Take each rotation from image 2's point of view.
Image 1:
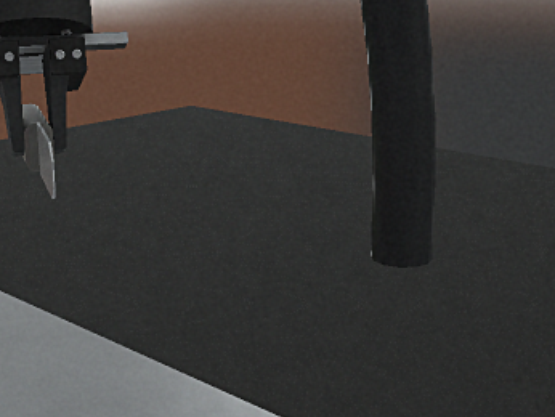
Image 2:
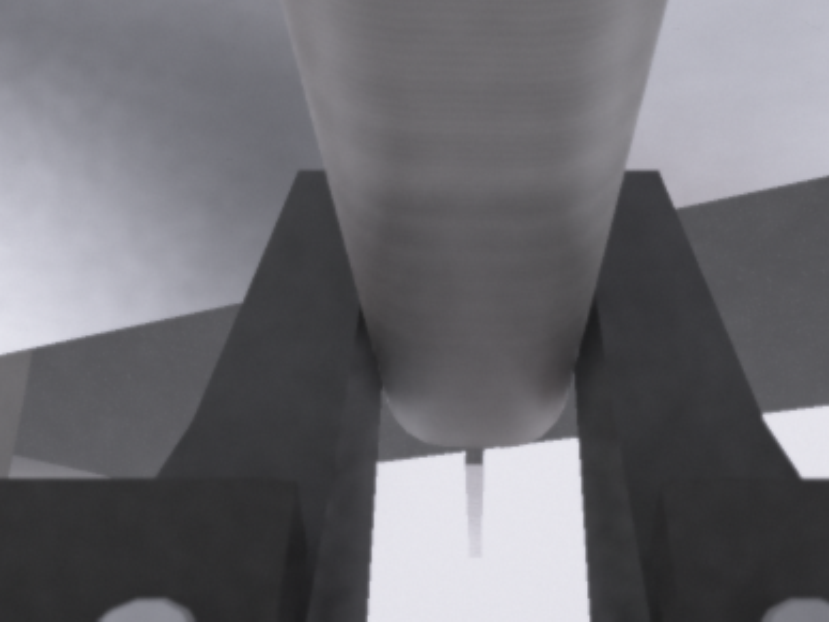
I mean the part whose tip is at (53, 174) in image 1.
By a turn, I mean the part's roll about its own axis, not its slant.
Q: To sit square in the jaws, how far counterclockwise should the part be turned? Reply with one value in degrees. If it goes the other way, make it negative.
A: 1.7
